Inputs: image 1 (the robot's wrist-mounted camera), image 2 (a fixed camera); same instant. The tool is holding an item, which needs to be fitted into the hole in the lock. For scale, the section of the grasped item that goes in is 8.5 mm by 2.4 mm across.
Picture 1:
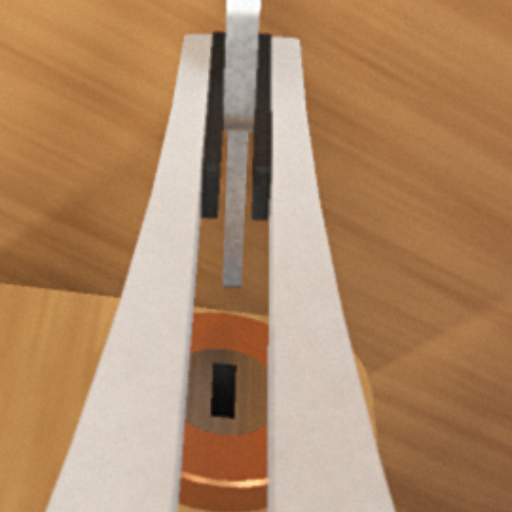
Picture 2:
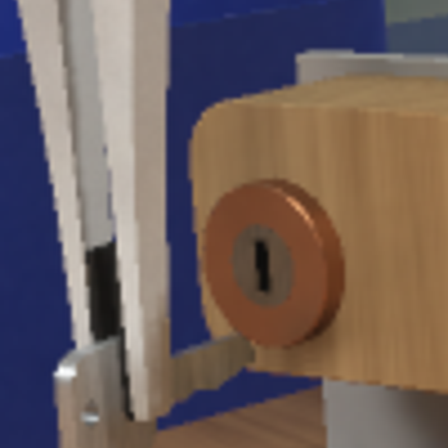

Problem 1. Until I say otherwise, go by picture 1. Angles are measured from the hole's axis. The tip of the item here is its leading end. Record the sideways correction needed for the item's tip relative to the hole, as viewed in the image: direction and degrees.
Left, 6°
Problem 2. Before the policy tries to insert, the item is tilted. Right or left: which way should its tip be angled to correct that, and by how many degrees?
Left, 6 degrees
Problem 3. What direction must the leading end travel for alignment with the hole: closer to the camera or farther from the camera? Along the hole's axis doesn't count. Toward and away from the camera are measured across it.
closer
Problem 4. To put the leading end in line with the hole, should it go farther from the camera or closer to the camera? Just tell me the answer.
closer
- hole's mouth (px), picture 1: [223, 390]
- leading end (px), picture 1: [232, 281]
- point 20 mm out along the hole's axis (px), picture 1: [247, 265]
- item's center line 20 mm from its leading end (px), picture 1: [237, 156]
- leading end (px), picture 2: [249, 355]
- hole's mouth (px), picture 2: [262, 266]
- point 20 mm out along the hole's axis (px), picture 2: [180, 289]
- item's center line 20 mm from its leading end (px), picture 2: [176, 380]
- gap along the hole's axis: 5 mm
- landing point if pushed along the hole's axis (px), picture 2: [269, 348]
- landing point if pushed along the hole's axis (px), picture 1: [226, 311]
